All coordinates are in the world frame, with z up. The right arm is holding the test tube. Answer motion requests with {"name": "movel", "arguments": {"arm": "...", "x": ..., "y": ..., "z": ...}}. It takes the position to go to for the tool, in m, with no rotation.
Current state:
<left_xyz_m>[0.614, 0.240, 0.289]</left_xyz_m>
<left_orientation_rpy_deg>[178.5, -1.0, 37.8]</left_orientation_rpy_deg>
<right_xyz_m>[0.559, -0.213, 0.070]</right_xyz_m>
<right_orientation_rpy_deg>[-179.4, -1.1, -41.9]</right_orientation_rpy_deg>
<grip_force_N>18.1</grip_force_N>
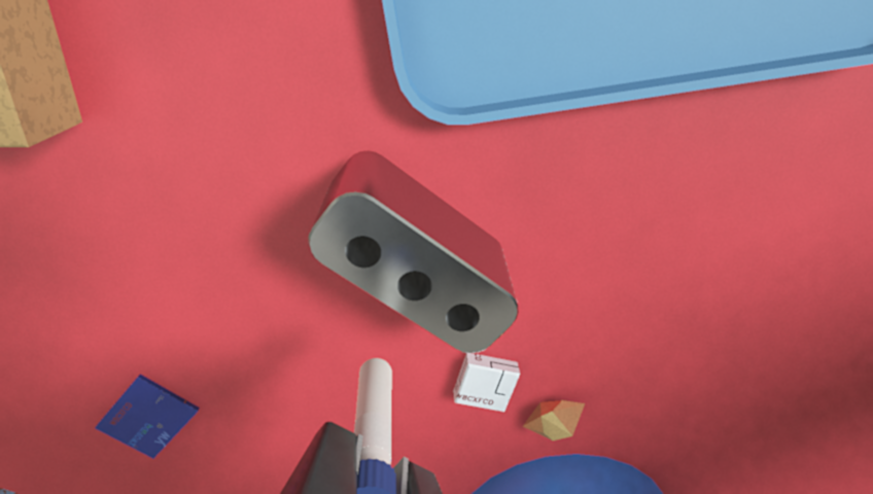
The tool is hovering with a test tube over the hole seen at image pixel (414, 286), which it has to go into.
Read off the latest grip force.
18.1 N
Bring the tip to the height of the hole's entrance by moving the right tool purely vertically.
{"name": "movel", "arguments": {"arm": "right", "x": 0.559, "y": -0.213, "z": 0.062}}
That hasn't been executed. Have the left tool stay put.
{"name": "movel", "arguments": {"arm": "left", "x": 0.614, "y": 0.240, "z": 0.289}}
